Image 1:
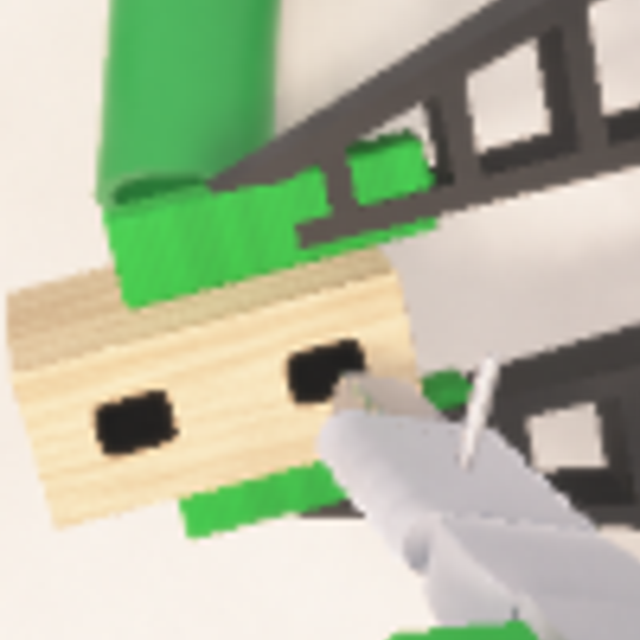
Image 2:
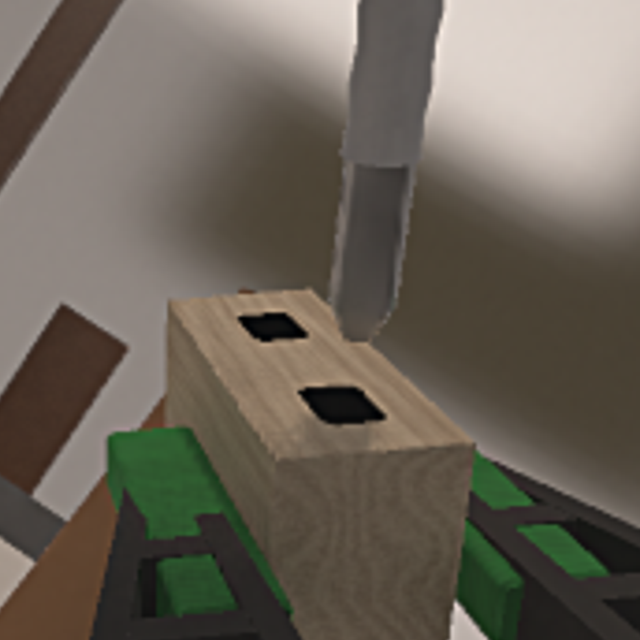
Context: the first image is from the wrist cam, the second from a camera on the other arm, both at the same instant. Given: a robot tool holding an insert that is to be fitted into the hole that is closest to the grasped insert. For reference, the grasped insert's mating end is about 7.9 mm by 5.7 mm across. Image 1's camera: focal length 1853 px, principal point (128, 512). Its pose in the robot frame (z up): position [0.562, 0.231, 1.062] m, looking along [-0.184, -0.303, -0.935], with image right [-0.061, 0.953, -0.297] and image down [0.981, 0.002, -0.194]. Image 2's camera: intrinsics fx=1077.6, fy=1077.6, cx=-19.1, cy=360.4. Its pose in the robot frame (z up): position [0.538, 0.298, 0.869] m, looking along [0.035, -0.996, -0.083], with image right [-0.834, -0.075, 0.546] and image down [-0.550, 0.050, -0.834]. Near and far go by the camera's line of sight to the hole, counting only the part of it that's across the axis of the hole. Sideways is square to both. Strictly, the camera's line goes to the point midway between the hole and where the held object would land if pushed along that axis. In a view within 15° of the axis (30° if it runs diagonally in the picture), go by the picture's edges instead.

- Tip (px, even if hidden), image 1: (360, 391)
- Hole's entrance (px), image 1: (326, 372)
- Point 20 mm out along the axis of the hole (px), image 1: (362, 438)
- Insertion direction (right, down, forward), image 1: [-0.07, -0.38, 0.92]
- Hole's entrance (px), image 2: (340, 404)
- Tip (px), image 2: (357, 333)
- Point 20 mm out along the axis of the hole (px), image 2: (357, 202)
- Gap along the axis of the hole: 8.2 mm
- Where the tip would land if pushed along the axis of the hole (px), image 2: (350, 413)
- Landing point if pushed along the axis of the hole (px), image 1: (345, 366)

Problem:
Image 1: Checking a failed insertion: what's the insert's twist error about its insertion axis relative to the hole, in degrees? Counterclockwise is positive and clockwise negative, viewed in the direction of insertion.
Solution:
-25°

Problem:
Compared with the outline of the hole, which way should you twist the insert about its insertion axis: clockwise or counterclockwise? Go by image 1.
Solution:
Twist it counterclockwise.

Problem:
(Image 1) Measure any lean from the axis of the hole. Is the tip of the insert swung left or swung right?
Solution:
It's swung left.
